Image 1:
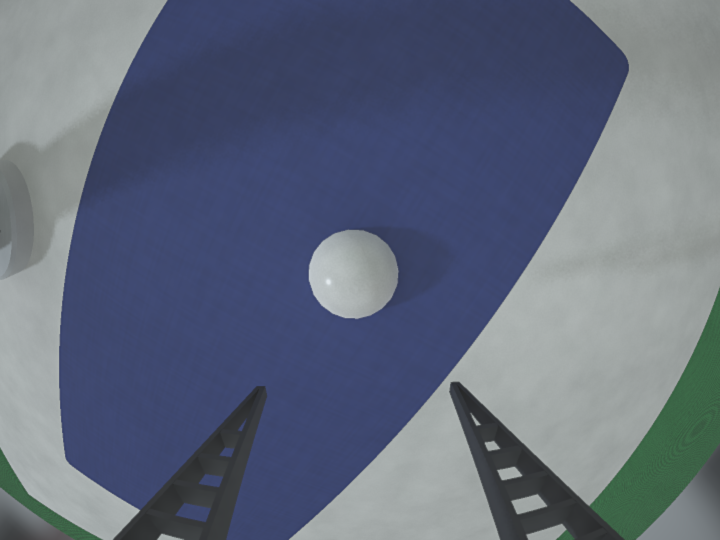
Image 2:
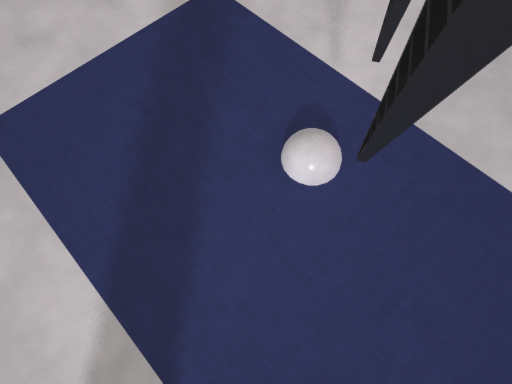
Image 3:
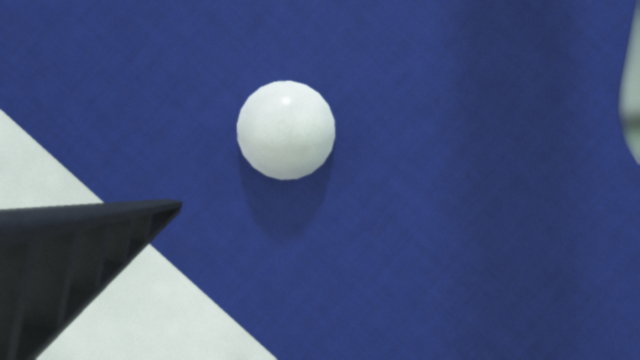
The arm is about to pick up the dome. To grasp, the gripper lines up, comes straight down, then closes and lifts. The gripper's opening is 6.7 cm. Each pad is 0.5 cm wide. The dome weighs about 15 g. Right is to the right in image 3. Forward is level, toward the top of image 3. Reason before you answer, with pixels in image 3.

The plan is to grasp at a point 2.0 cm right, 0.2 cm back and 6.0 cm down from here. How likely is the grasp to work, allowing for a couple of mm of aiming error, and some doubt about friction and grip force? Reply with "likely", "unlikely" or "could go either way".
Open fingertips: (265, 200) and (293, 54)
Their height above the table: 0.7 cm
Way in: clear.
The fingers overlap it by 1.6 cm from their tips.
Width at the pads: 4.2 cm
Once gripped, the pads press on it about 20° from head-on.
Weight: about 15 g
Center of mass: (284, 128), 0.3 cm horizontally from the middle of where it's gripped
The pads can hold that.
Answer: likely
